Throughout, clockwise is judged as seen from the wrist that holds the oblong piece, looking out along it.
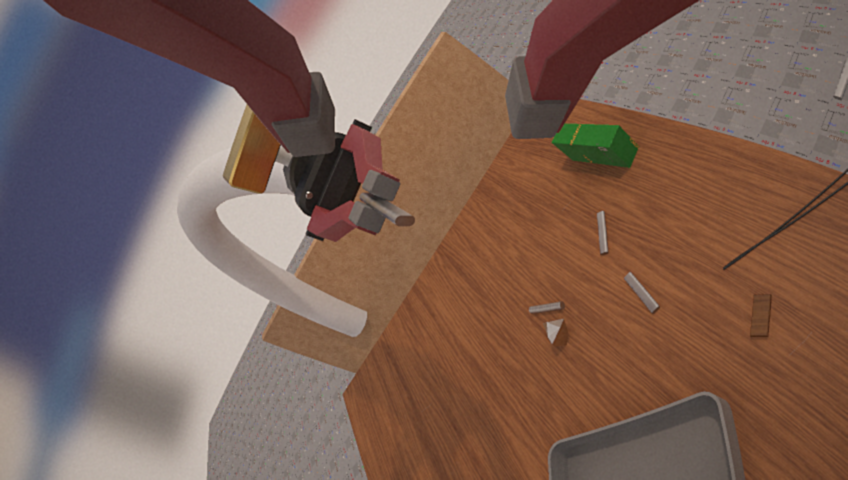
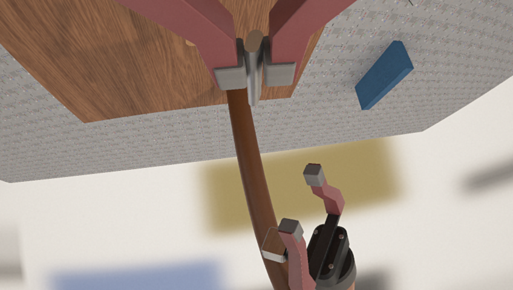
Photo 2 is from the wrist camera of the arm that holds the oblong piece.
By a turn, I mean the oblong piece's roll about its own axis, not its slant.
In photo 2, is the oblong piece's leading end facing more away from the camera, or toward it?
away
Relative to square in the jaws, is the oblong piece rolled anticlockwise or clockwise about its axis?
clockwise
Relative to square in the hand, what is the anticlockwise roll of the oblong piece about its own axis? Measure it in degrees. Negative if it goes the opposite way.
-21
